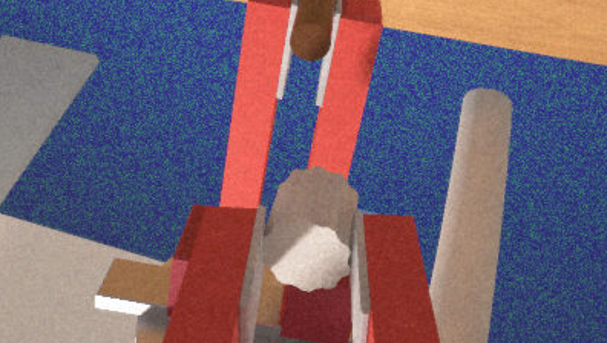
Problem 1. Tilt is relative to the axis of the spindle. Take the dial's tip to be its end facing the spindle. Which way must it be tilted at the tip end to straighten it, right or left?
left

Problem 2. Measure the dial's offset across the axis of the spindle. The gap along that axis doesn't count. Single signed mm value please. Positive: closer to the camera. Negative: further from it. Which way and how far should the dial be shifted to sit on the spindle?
38.6

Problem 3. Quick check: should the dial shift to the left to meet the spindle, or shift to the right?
It should shift to the left.

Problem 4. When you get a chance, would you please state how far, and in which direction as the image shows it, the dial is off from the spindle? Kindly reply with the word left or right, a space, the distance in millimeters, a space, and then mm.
right 6.2 mm
